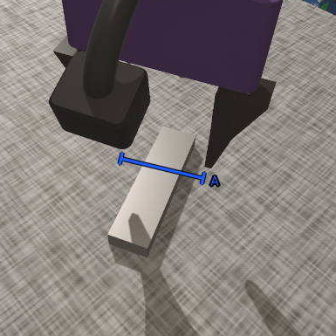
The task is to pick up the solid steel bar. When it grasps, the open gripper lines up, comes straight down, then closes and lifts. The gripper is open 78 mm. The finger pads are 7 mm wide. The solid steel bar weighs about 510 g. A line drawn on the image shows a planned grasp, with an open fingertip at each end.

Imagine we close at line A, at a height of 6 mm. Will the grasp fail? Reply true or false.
false
